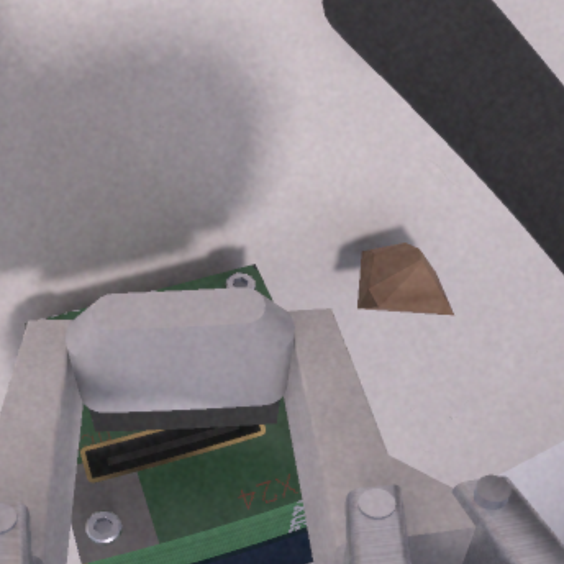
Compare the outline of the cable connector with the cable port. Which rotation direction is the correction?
Counterclockwise
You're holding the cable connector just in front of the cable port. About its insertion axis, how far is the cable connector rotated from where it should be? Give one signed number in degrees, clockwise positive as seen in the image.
+15°
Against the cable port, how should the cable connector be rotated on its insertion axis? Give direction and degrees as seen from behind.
Anticlockwise 15°
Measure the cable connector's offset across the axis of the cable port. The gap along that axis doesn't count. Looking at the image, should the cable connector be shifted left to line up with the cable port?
Yes
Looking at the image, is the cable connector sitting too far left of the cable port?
No
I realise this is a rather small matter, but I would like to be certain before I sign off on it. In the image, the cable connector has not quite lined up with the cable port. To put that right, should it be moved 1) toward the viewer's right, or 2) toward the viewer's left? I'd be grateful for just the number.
2
